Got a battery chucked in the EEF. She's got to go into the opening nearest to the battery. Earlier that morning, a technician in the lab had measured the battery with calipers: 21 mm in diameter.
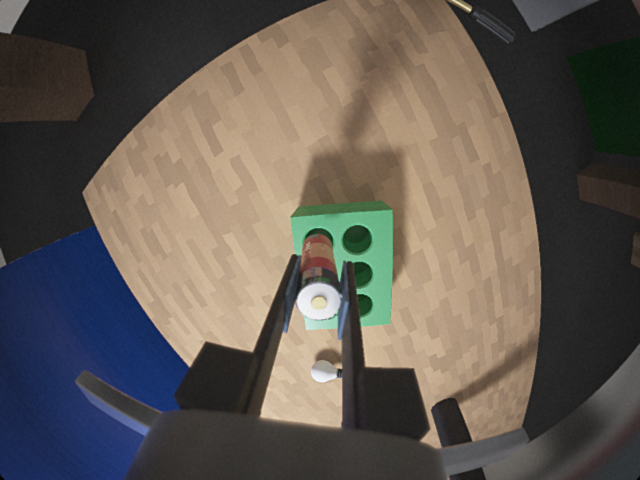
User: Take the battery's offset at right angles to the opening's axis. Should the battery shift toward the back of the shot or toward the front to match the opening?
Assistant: Toward the back
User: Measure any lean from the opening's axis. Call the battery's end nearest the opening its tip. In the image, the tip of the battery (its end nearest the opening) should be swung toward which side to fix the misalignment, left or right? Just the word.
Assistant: right
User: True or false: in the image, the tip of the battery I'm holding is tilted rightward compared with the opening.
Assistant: False
